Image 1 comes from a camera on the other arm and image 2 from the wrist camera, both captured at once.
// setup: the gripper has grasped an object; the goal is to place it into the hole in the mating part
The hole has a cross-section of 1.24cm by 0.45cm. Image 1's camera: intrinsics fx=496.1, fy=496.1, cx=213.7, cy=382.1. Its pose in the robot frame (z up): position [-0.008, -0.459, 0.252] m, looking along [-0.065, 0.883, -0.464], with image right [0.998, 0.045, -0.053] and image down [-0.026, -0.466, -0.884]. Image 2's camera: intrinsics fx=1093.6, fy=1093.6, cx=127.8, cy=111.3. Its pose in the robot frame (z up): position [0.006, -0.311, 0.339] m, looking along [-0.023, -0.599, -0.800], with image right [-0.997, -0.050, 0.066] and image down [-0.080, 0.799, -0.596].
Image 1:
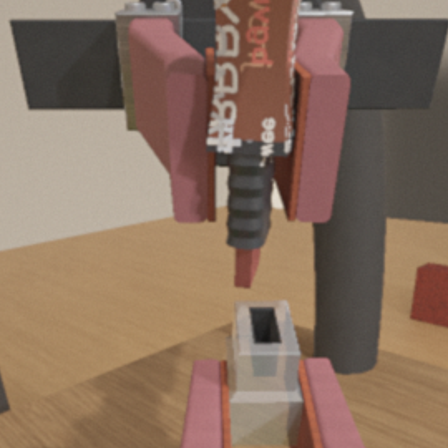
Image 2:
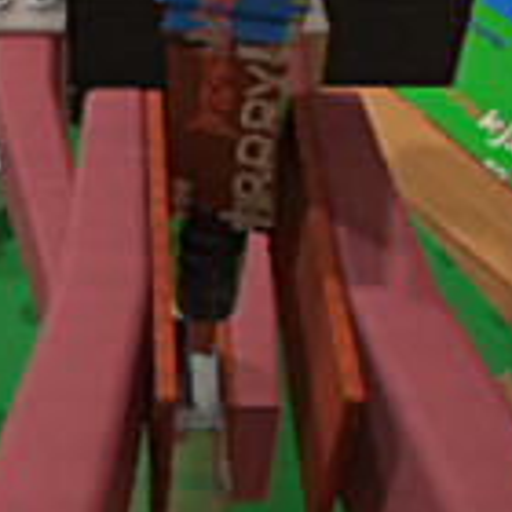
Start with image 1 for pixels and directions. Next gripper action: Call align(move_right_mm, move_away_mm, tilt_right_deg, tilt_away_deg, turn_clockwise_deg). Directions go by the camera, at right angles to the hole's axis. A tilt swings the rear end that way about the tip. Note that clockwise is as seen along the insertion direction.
align(3.8, -1.0, 0, 0, -14)

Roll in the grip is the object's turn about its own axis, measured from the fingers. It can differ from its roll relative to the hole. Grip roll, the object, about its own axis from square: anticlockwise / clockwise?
Clockwise

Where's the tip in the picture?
(247, 274)

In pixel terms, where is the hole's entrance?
(264, 324)

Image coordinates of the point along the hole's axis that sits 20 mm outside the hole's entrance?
(272, 225)

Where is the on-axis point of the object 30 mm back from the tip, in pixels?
(255, 90)

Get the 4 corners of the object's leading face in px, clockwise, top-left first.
(244, 262), (259, 263), (250, 288), (234, 287)

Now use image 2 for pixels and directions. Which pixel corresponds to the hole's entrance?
(169, 361)

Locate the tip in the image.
(206, 318)

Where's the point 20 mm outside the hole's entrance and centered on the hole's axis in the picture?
(177, 250)

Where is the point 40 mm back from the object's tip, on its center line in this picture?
(234, 38)

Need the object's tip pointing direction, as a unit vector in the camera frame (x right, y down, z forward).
[-0.01, 0.75, 0.67]

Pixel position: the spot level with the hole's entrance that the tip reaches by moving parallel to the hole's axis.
(201, 370)

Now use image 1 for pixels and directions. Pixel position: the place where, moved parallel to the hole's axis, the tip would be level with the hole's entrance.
(245, 320)
